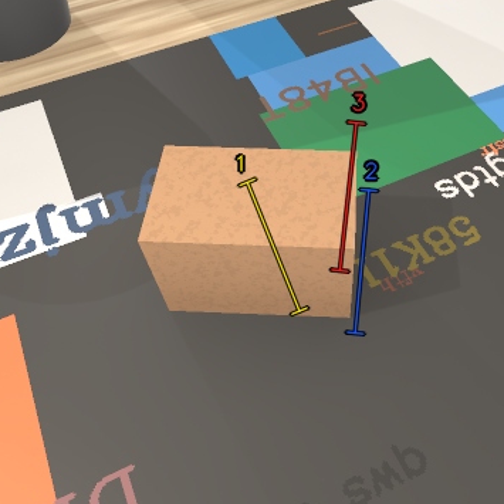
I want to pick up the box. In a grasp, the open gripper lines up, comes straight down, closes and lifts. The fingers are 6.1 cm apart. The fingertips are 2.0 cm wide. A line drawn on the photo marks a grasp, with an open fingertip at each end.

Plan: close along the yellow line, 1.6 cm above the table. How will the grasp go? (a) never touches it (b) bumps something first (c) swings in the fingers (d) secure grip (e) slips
d
